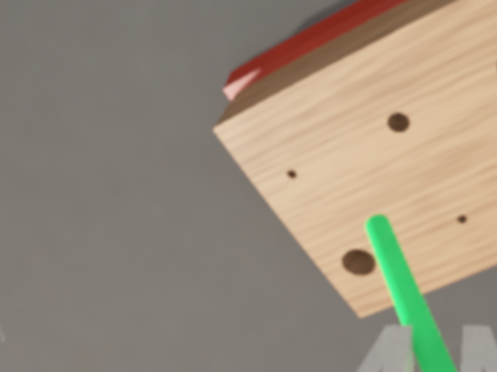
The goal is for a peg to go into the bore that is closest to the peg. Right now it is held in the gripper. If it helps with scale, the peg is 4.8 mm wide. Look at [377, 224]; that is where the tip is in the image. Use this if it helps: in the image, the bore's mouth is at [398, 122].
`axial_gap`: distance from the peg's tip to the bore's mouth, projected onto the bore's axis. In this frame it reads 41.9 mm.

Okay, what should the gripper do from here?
Tilt the peg's tail end 19° left and 5° away from the camera, pivoting on its tip. Shift the peg 1.0 mm away from the camera. Then guide it straight in.

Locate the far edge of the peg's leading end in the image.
[375, 235]

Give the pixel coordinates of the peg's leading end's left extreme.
[365, 224]

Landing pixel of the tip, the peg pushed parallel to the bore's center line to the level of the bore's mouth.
[398, 118]

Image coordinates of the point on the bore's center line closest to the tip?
[377, 228]
